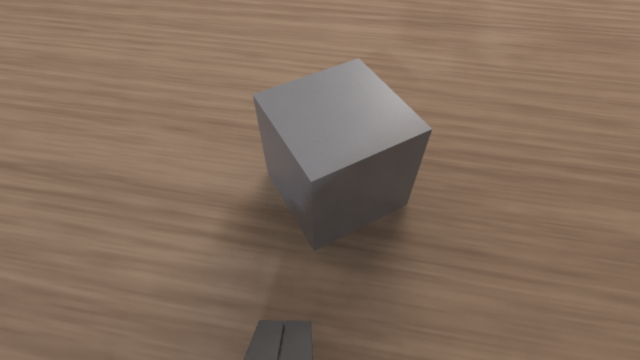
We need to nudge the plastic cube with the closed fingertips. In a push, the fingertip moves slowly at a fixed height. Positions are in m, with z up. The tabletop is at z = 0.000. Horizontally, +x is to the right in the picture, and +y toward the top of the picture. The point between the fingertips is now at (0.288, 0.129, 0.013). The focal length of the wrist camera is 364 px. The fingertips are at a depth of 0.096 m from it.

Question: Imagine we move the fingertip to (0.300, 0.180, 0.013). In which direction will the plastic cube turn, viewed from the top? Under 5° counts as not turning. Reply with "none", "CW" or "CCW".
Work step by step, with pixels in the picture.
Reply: The push goes from (285, 355) to (327, 197).
In the picture, it goes mostly up.
The center of mass is at (336, 154). Projected to the push's height, it's at (335, 166).
The push's line passes through the center of mass.
Pushing up, through the center of mass, slides it with almost no turn.
Answer: none
